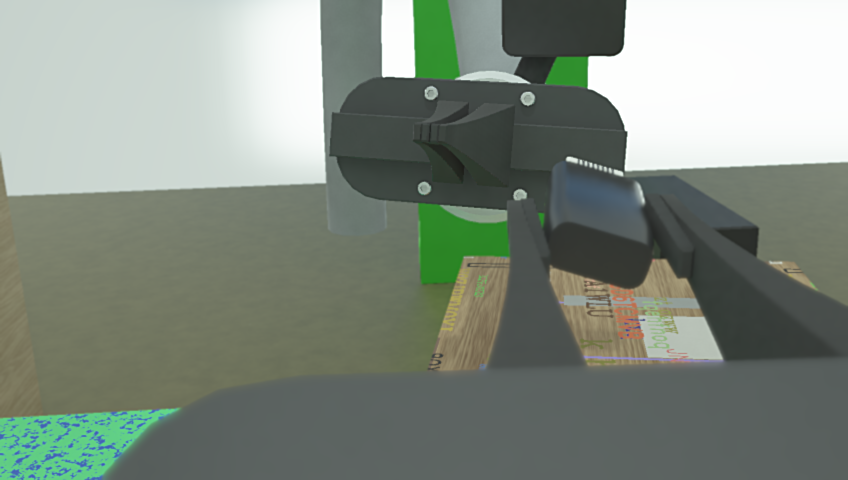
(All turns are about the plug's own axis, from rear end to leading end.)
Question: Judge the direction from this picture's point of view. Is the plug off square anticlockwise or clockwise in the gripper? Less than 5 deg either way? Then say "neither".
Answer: Clockwise

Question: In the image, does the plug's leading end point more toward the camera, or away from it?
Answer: Away
